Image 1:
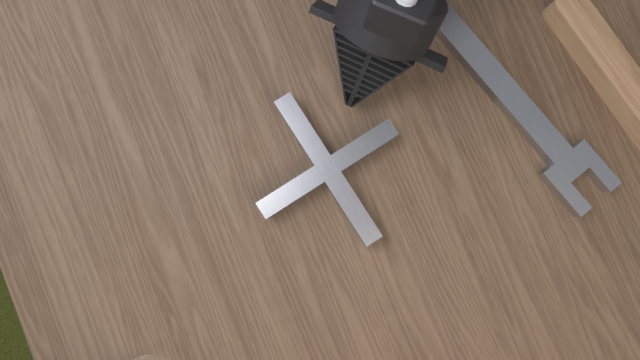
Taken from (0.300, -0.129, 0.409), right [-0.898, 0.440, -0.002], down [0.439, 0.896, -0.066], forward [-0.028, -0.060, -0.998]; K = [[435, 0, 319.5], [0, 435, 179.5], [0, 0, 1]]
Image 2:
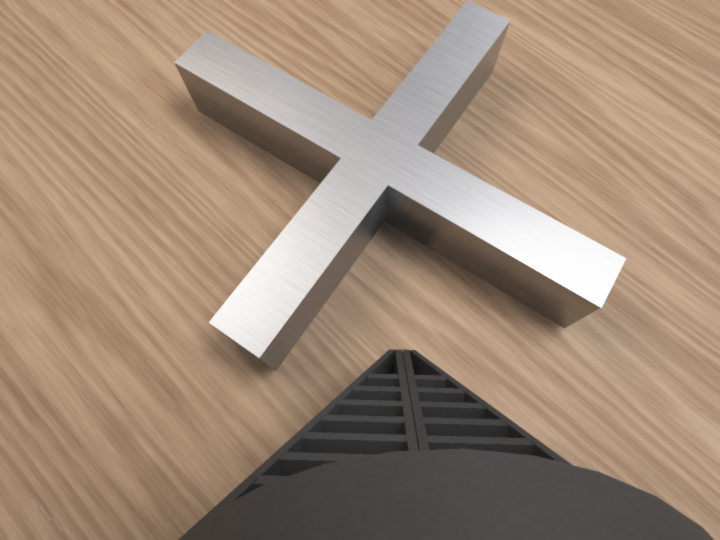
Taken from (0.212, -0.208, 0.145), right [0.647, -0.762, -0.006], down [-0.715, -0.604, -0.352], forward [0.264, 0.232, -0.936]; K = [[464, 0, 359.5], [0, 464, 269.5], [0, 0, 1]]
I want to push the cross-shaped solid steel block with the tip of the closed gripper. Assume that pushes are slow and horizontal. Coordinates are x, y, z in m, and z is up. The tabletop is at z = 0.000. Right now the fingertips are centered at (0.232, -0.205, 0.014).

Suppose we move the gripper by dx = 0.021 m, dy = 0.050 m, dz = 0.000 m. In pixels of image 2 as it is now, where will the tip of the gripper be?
(318, 219)

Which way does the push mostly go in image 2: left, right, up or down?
up

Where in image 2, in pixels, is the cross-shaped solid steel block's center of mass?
(378, 173)

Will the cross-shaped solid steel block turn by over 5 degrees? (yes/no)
yes
